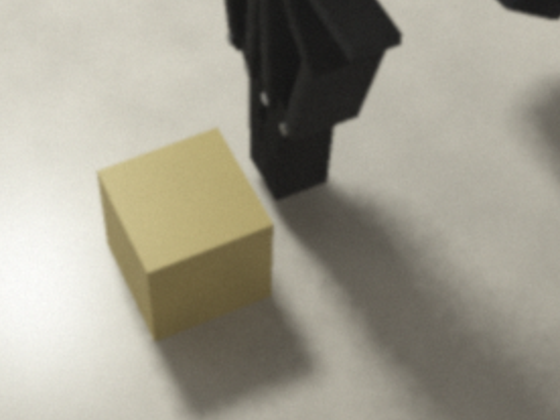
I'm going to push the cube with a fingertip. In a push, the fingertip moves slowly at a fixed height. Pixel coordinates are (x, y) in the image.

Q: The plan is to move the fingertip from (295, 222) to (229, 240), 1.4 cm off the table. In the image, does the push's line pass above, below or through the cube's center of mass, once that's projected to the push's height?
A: Through it

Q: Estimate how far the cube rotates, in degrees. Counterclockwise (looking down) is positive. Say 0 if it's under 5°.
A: 0
